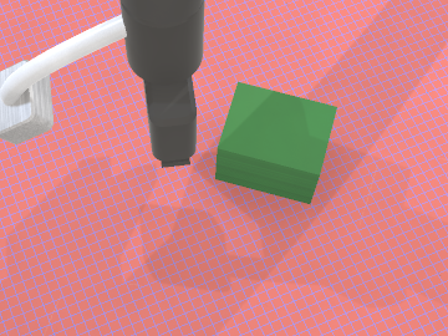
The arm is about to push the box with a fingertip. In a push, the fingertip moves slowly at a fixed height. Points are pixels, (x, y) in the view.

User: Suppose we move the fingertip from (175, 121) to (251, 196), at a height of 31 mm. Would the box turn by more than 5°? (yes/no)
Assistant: yes
